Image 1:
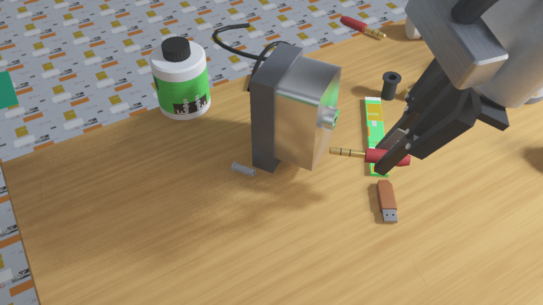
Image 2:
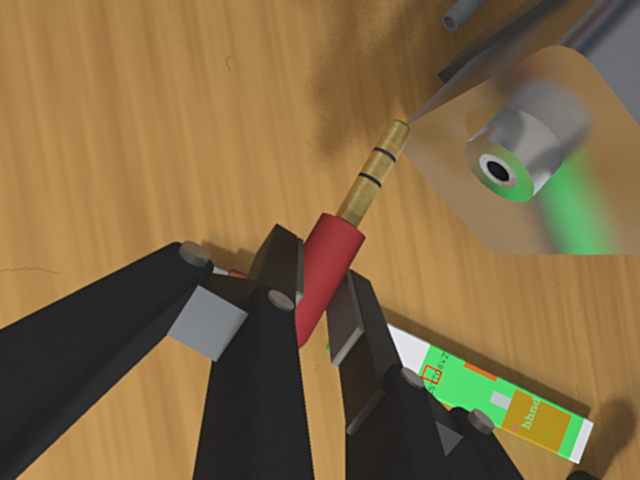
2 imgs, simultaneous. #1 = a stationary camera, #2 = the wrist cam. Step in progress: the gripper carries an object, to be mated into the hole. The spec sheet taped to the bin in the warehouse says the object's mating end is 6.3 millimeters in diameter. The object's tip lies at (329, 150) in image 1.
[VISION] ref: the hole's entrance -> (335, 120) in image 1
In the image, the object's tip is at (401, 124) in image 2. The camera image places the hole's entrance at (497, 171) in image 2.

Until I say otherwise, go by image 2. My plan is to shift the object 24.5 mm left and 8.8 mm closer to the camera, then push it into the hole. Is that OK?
No. That move goes the wrong way. Swing the object's tail end 15° left and 3° closer to the camera, pivoting on its tip. Shift the object 24.5 mm right and 8.8 mm closer to the camera. Then push it straight in.
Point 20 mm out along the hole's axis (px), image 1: (358, 127)
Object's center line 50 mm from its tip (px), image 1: (390, 158)
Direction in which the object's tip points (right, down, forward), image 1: [-0.99, -0.13, 0.11]
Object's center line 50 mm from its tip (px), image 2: (302, 297)
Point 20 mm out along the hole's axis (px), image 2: (442, 229)
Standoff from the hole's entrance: 4.4 mm
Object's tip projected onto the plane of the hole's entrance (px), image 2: (413, 113)
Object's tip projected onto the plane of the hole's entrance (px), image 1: (324, 148)
